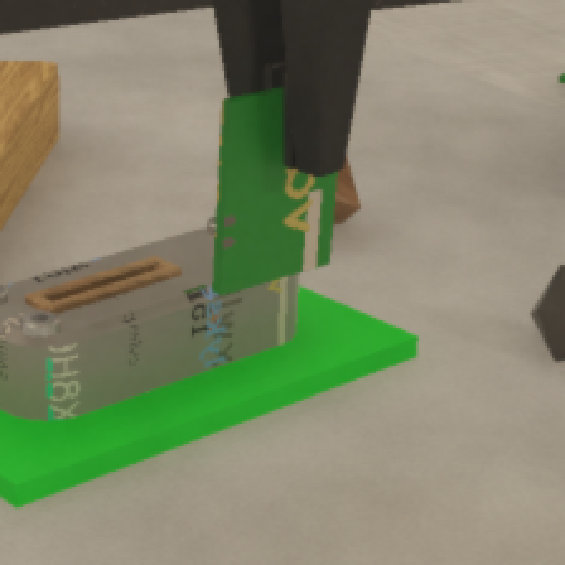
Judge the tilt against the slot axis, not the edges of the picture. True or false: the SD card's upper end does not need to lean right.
true

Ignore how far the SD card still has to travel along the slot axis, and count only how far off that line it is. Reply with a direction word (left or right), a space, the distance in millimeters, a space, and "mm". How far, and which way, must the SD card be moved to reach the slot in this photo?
left 28.5 mm

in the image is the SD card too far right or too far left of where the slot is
too far right

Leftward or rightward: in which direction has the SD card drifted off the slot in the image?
Rightward

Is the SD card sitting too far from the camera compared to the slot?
No

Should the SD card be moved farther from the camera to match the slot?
Yes

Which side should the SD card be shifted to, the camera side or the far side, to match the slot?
The far side, 19.5 mm.
